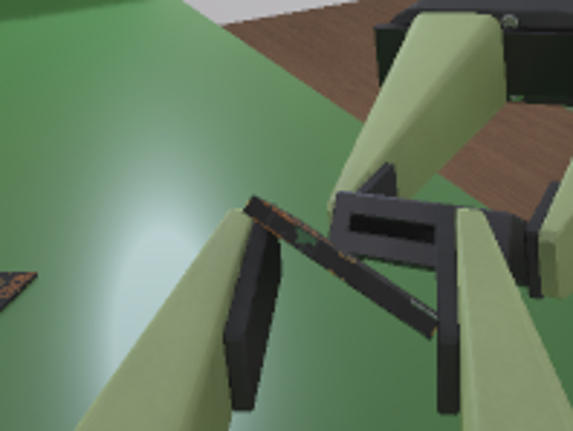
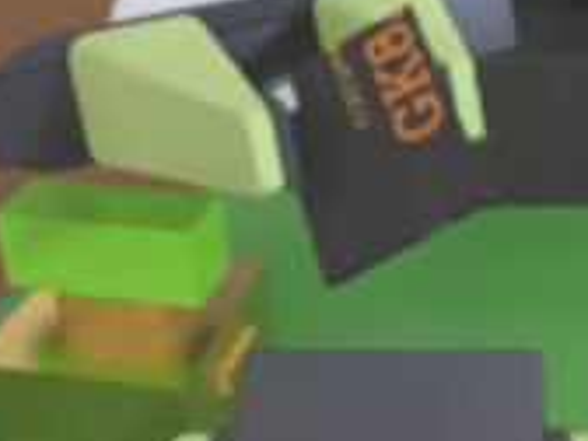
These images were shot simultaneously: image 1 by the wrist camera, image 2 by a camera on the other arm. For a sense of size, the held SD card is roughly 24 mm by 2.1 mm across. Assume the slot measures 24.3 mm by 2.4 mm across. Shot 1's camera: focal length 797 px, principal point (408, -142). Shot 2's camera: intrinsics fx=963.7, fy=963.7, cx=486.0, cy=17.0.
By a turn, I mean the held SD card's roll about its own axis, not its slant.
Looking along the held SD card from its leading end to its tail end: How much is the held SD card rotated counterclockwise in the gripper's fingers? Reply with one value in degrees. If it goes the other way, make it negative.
30

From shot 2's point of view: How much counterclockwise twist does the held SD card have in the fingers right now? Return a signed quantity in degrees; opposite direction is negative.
30

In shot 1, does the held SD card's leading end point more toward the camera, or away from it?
away

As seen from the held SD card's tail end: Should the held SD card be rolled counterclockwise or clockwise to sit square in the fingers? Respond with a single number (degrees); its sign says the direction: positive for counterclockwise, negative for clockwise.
30
